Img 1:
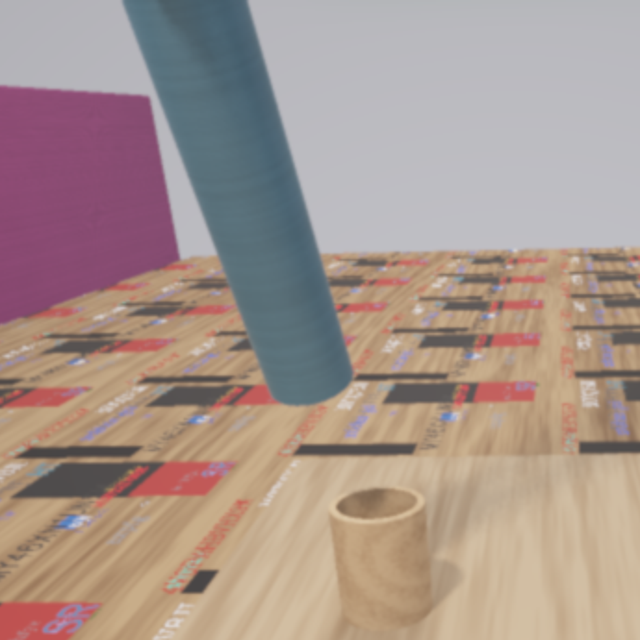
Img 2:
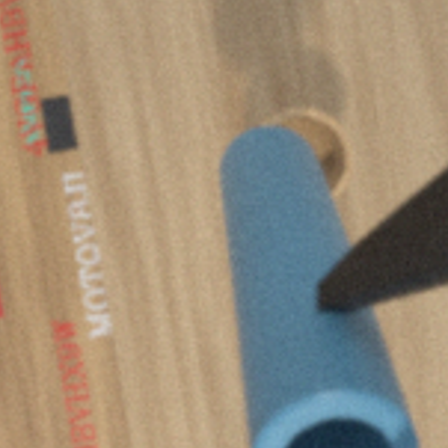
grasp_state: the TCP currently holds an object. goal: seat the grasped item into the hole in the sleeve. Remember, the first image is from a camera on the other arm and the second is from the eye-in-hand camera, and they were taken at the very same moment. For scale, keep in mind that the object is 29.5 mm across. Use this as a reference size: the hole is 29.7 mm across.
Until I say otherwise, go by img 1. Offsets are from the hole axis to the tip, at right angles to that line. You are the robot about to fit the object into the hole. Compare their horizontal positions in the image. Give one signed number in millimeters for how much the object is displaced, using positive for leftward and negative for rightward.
+18 mm

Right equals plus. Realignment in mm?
18 mm

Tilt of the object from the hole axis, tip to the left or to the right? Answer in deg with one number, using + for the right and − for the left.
9

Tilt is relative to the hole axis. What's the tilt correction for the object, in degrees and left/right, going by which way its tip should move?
9° left

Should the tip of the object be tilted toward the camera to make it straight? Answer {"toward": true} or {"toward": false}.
{"toward": true}
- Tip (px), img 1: [311, 380]
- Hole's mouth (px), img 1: [376, 503]
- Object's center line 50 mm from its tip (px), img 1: [265, 241]
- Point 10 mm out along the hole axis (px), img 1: [374, 477]
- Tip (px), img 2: [269, 173]
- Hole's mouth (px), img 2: [303, 159]
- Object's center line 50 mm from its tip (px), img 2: [287, 245]
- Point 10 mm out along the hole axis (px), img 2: [307, 158]
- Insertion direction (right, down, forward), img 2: [0.08, -0.26, 0.96]
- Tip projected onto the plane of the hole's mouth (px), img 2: [253, 173]
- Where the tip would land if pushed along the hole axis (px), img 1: [328, 506]
